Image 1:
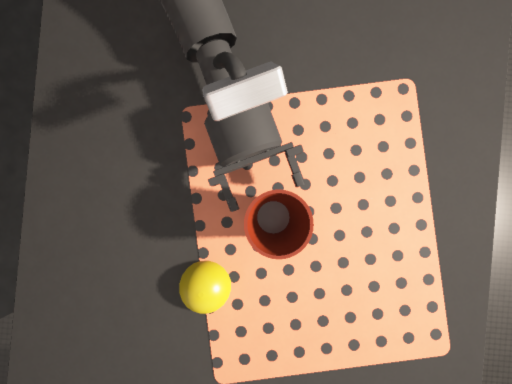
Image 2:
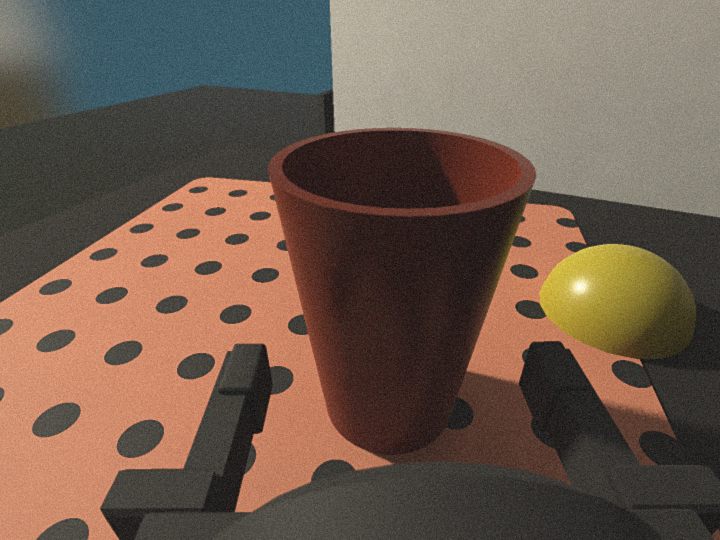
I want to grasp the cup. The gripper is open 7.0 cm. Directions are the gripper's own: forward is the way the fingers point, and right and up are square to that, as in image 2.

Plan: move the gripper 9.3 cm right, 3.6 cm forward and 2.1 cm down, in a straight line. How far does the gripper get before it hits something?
About 1.8 cm

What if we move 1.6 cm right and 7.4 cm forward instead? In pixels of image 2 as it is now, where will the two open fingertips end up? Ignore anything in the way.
(338, 236) and (501, 235)

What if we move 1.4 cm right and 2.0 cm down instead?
(324, 412) and (555, 410)

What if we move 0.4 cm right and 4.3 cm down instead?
(299, 457) and (509, 456)
